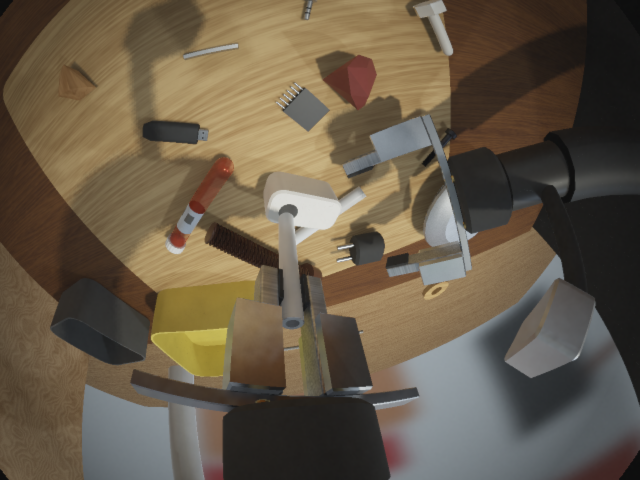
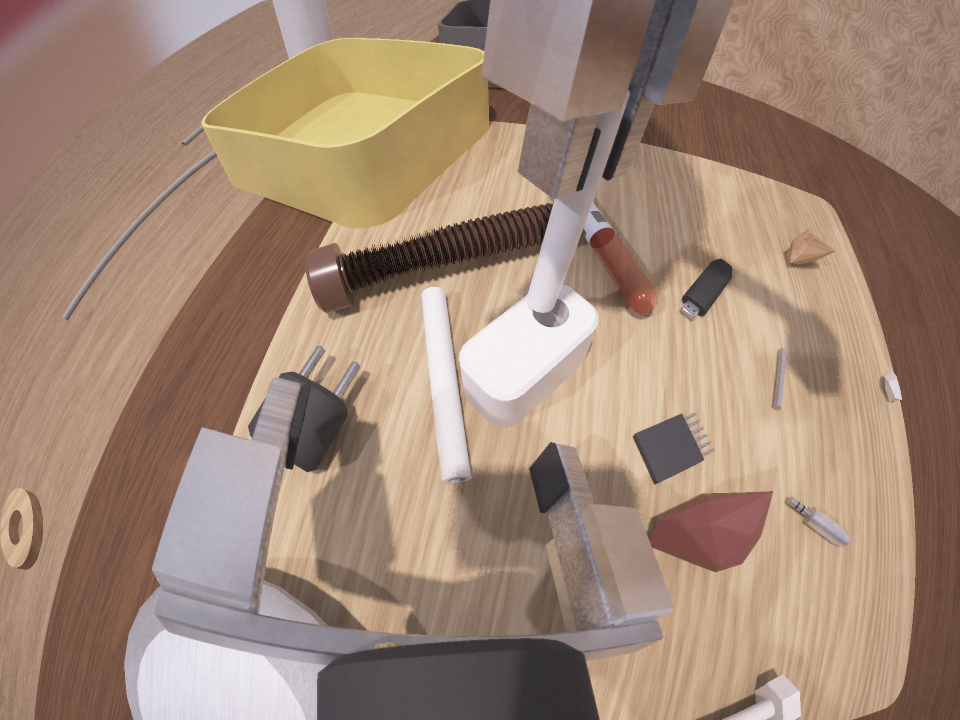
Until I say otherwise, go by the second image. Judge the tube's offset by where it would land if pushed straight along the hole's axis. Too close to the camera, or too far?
Too far.
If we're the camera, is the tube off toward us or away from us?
away from us
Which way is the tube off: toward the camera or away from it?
Away from the camera, 3.3 mm.
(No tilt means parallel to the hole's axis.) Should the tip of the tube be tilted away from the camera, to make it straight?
Yes
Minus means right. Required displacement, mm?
-4.4 mm
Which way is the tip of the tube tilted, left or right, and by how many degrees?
Left, 6 degrees
